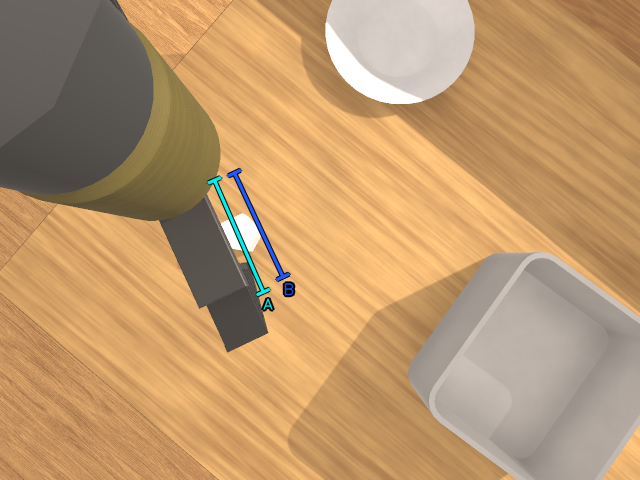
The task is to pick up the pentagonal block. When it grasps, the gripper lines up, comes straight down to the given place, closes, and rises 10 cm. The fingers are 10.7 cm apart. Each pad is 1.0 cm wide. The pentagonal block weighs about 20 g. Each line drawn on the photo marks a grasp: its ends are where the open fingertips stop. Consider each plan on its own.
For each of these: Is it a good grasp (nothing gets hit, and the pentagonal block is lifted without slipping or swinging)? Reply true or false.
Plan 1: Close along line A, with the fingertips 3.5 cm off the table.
false
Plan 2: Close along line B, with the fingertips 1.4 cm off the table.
false
